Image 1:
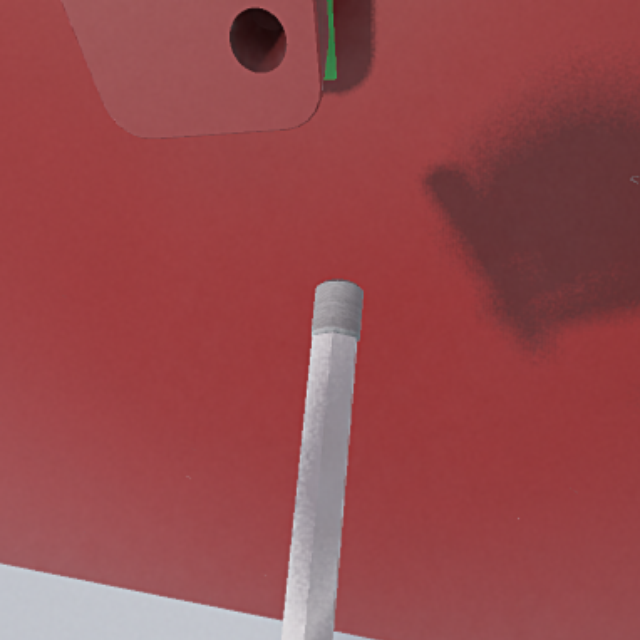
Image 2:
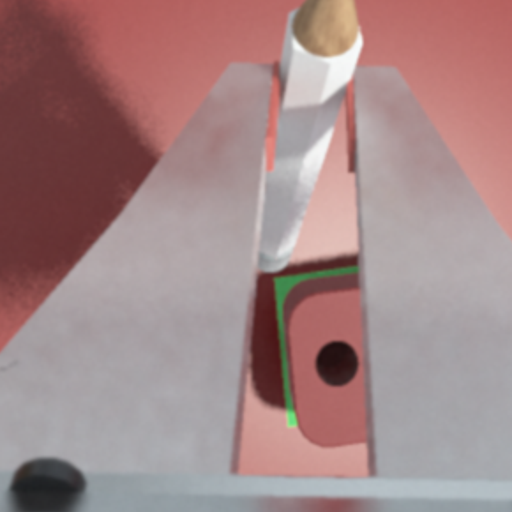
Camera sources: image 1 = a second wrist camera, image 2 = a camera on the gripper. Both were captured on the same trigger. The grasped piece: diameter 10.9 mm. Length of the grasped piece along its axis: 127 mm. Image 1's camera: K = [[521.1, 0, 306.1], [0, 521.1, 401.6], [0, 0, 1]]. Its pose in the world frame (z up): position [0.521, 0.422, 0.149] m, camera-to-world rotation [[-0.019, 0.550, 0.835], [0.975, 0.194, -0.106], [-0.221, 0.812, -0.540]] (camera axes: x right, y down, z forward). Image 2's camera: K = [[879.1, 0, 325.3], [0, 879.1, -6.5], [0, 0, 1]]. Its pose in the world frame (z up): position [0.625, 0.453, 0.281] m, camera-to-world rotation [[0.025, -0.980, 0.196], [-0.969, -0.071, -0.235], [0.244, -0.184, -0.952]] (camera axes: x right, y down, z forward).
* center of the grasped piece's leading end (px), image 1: [340, 287]
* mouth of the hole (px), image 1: [258, 41]
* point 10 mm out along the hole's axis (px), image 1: [251, 63]
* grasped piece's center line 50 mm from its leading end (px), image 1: [319, 511]
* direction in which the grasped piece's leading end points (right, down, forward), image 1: [0.10, -0.97, 0.22]
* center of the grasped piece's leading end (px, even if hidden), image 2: [269, 250]
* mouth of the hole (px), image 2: [337, 363]
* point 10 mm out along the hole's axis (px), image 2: [341, 372]
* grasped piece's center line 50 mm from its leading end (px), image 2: [287, 179]
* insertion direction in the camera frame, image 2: [-0.10, 0.17, 0.98]
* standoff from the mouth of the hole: 37 mm
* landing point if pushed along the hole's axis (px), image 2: [264, 235]
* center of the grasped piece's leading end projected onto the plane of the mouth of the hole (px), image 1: [345, 191]

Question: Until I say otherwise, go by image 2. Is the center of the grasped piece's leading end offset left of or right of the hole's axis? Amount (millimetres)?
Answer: left, 21 mm

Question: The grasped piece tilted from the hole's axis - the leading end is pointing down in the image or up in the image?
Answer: down

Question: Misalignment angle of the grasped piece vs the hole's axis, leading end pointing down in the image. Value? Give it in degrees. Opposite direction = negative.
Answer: 22

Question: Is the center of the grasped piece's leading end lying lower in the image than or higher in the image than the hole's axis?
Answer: higher

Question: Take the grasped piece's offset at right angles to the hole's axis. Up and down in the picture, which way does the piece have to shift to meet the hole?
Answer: Down

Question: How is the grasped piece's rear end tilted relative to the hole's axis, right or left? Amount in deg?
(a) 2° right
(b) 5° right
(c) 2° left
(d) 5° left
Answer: a

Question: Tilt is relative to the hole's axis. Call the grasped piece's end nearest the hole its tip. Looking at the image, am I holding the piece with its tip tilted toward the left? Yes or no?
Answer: Yes

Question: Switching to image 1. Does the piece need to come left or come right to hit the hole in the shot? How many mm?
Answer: Left, 26 mm

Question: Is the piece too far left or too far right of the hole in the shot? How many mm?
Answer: Right, 26 mm
